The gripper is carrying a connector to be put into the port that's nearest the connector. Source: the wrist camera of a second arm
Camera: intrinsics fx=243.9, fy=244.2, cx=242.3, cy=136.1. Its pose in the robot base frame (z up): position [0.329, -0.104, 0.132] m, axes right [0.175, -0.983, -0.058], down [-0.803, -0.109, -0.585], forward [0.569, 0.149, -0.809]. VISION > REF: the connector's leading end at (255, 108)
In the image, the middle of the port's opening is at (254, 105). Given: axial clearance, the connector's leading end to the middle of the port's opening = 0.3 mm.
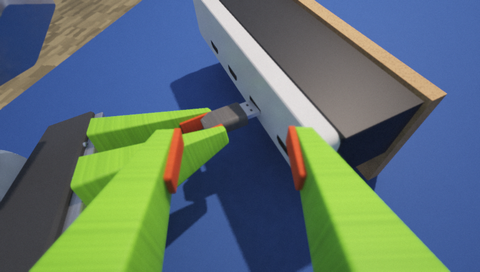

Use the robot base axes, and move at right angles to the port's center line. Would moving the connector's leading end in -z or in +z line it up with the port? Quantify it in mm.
+z, 1 mm
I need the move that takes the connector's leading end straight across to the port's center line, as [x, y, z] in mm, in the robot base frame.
[1.4, 1.0, 0.7]
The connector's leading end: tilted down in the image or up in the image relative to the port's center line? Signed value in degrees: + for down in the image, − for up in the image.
1
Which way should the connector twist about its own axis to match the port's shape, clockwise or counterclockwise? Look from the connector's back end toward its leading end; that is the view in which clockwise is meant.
clockwise
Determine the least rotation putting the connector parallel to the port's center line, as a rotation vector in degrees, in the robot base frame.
[0, 0, 1]
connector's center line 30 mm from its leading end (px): (211, 124)
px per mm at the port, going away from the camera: 0.5
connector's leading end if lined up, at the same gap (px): (254, 105)
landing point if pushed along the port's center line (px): (256, 108)
